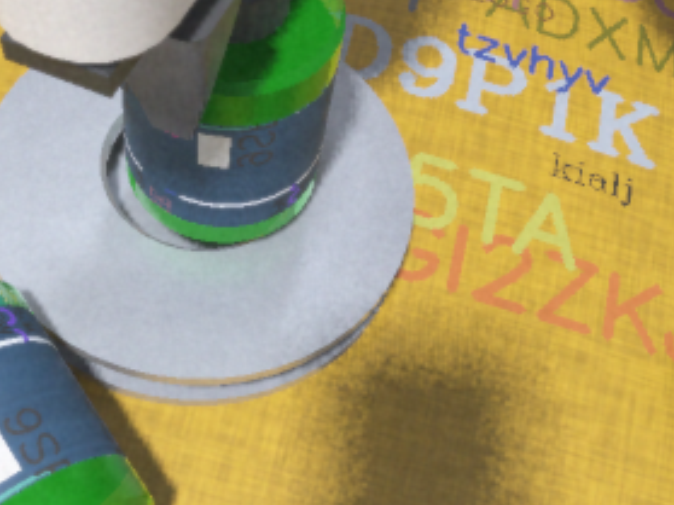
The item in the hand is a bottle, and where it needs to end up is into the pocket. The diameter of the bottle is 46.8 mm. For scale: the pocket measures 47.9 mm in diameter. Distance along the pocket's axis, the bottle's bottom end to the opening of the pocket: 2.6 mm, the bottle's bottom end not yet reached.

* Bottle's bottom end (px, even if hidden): (221, 165)
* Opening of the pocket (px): (201, 163)
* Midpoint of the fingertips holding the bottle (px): (232, 41)
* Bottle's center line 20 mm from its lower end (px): (224, 118)
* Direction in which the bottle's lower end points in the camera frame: [0.01, 0.30, 0.95]
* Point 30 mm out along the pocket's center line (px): (207, 92)
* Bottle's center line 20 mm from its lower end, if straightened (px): (226, 119)
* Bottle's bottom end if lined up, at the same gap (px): (202, 157)
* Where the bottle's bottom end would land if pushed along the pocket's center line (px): (220, 170)
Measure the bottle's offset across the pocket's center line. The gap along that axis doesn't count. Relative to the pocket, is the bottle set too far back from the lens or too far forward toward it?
Too far forward toward the lens, 1.8 mm.
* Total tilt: 2°
